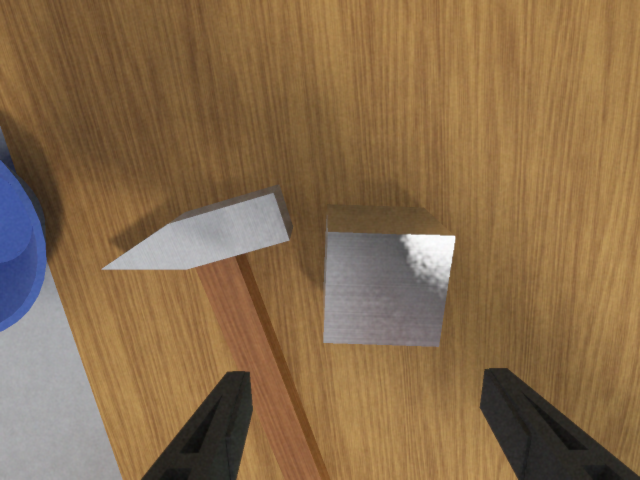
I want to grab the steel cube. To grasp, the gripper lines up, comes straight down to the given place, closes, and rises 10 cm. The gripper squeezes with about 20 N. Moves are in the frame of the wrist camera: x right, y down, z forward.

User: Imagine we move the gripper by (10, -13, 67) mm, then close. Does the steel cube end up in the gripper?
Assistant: Yes.
